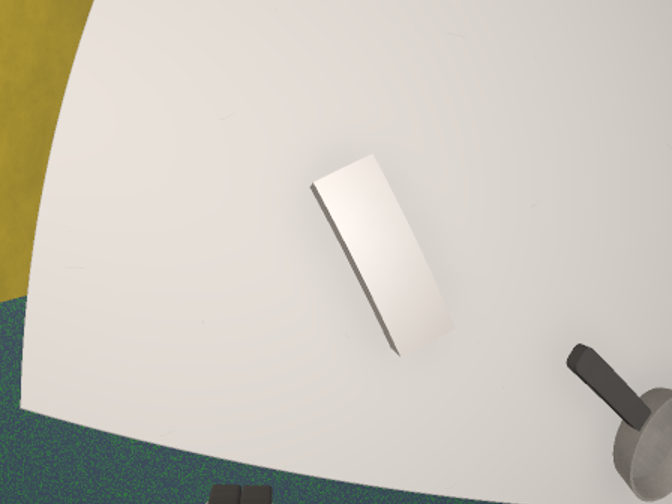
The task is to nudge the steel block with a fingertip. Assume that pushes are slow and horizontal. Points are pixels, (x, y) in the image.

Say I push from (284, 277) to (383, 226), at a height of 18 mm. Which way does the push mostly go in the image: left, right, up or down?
right

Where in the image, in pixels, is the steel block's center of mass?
(384, 256)

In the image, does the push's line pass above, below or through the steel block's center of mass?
Above it

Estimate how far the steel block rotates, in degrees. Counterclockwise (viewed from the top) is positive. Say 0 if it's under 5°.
-31
